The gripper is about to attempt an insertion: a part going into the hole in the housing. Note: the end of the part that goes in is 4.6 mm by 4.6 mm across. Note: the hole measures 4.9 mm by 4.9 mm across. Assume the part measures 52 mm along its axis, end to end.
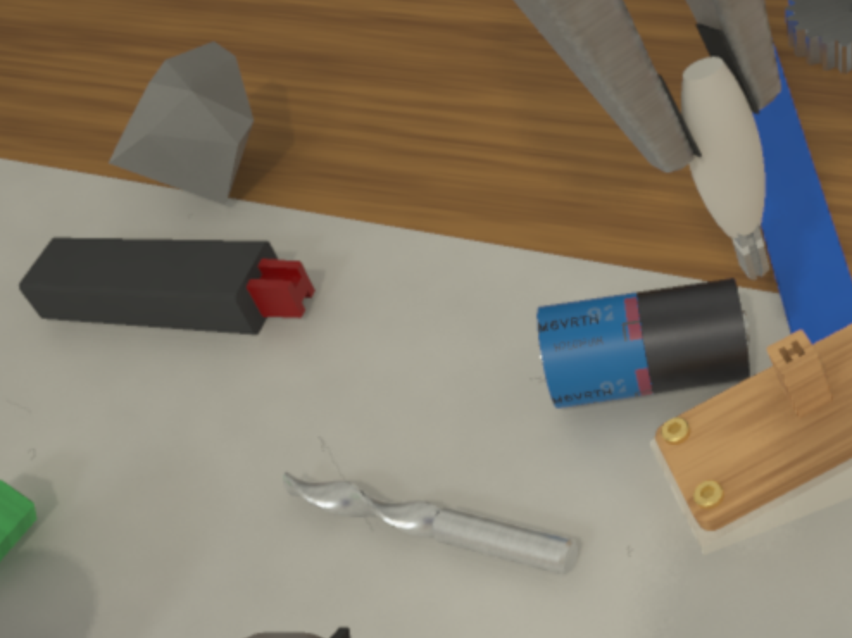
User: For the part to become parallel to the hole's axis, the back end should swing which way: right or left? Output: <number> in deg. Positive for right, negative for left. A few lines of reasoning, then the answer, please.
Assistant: Leading end at [756, 274]
50 mm back along its center line: [705, 76]
If it were straight, that would be at [681, 79]
The difference has a component of 22.6 px right
At about 5.85 px/mm, that's 22.6 / 5.85 = 3.9 mm
Its back end leans asin(3.9 / 50) = 4° that way, so its leading end points left
Answer: -4
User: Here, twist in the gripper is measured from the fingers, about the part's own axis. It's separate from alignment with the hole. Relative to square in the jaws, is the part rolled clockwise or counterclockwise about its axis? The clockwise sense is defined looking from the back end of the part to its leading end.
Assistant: Clockwise
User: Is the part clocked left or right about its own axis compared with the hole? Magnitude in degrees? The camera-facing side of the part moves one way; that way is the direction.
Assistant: 3° right
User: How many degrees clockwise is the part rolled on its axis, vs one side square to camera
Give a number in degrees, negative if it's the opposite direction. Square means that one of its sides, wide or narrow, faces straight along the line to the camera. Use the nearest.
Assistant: -16
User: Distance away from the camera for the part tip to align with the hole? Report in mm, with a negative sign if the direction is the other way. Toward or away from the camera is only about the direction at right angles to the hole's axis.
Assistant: -0.9
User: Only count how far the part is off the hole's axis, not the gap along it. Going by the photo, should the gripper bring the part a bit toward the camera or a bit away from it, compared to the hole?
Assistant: A bit toward the camera, 0.9 mm.
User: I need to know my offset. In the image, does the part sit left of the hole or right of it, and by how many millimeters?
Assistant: Left of it, 1.2 mm
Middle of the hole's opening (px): [791, 351]
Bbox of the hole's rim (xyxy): [778, 340, 804, 363]
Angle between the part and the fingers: 17°
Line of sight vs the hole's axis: 41°
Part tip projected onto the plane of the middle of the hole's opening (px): [785, 350]
